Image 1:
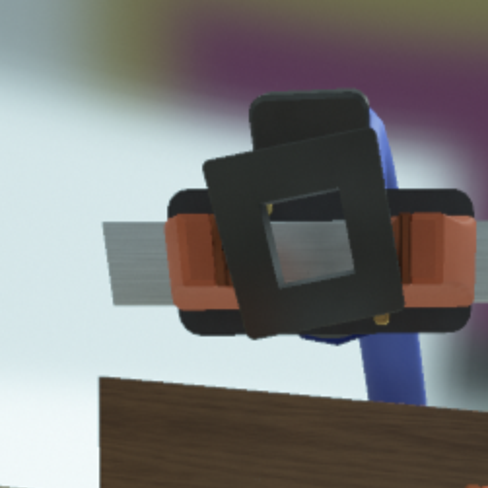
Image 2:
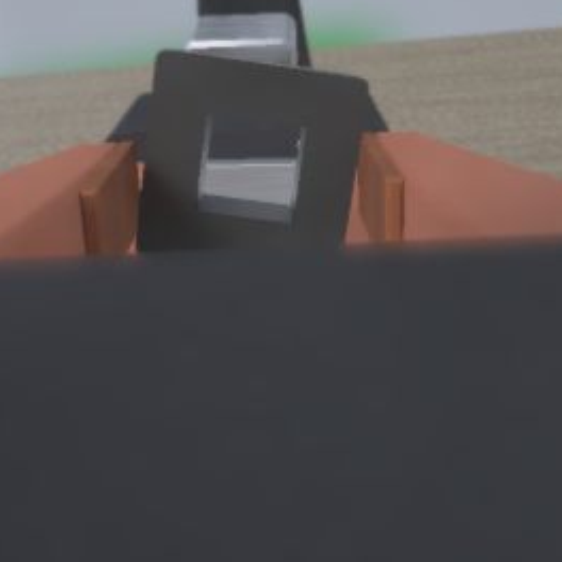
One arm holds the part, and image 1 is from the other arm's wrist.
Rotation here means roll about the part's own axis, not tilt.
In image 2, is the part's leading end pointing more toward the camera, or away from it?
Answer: Away

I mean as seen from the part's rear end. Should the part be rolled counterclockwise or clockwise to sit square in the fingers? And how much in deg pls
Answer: Counterclockwise, 10°
